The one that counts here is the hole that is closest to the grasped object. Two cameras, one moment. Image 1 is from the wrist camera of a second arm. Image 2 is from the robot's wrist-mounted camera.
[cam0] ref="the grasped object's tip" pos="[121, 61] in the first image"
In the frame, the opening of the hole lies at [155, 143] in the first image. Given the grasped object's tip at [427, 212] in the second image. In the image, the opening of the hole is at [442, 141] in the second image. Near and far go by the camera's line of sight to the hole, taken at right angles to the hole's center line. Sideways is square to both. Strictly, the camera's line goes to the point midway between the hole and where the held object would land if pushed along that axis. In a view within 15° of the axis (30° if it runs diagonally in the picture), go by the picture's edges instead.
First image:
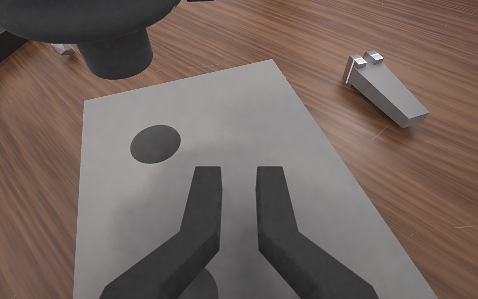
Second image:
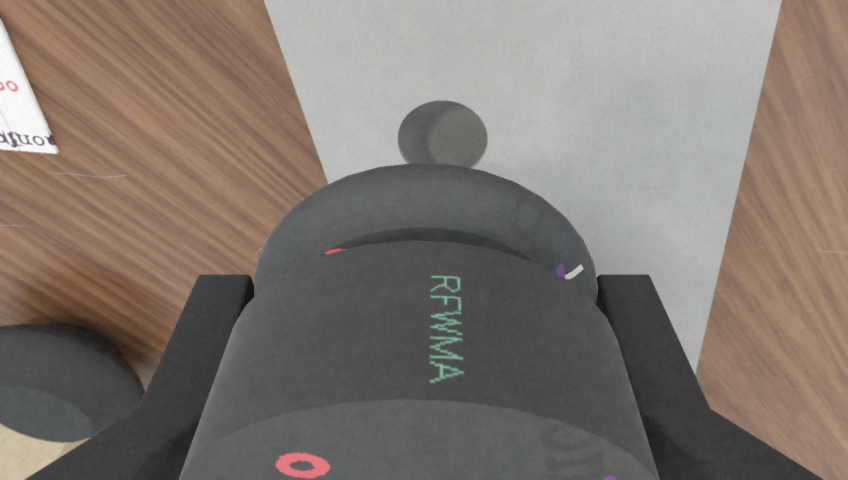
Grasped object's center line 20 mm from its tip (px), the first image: [101, 8]
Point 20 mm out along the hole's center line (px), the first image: [142, 114]
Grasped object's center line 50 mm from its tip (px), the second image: [421, 432]
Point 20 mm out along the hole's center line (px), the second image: [440, 184]
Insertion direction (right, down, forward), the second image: [0.05, -0.66, 0.75]
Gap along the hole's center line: 0.0412 m
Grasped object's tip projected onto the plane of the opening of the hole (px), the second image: [435, 115]
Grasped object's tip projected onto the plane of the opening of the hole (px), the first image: [152, 131]
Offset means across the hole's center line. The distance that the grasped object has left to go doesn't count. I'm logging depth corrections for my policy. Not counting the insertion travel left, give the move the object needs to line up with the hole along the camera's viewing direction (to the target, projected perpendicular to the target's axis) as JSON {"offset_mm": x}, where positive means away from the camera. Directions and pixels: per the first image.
{"offset_mm": -8.2}
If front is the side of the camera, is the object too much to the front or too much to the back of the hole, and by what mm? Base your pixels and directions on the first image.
Too much to the back, 8.2 mm.
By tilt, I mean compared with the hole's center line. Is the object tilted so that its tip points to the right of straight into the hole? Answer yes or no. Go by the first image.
no
